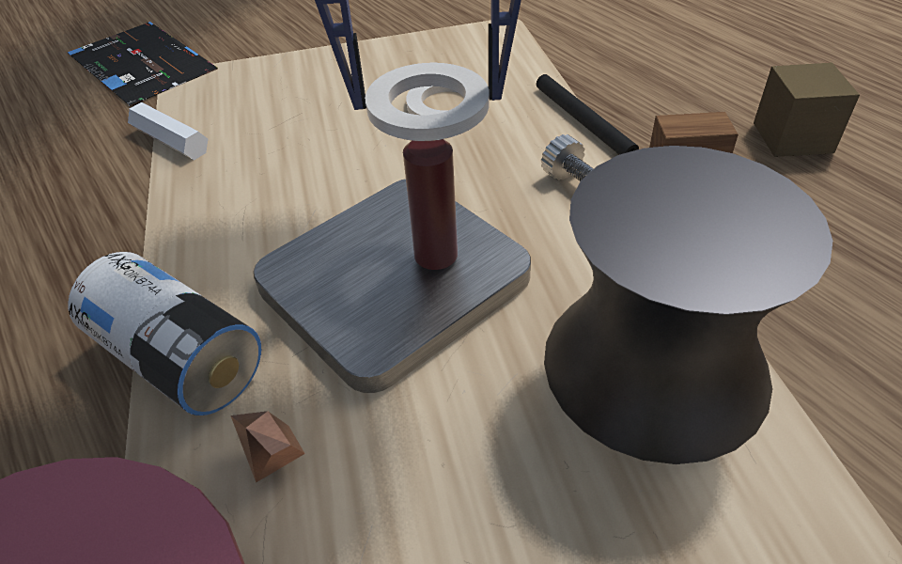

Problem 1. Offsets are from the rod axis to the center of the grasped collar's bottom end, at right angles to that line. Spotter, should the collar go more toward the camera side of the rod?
Yes
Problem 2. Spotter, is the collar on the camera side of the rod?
No
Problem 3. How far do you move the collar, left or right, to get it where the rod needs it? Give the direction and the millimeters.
1.2 mm left
